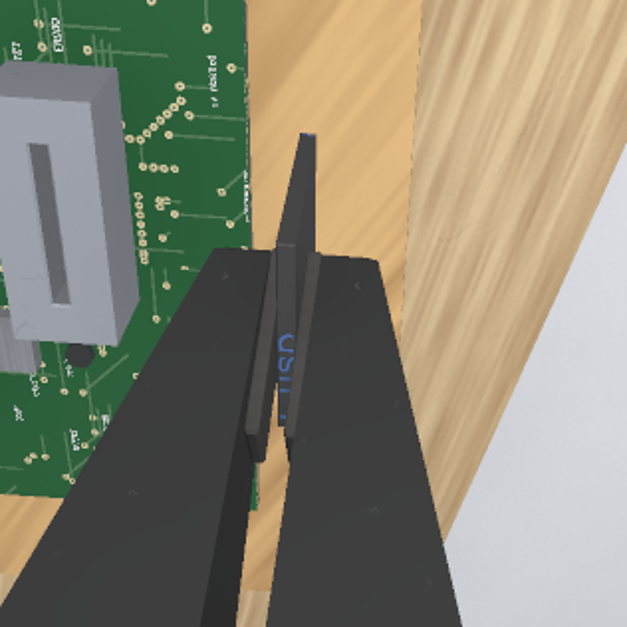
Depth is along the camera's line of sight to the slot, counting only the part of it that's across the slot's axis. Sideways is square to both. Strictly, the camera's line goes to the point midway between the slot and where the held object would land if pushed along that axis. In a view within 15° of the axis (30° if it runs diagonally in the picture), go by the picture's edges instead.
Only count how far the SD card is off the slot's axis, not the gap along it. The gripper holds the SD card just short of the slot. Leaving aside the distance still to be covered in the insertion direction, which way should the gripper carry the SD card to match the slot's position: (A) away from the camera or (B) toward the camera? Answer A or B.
A
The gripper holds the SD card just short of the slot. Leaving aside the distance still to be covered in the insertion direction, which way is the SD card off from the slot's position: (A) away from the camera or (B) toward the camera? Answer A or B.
B
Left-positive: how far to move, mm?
30.3 mm
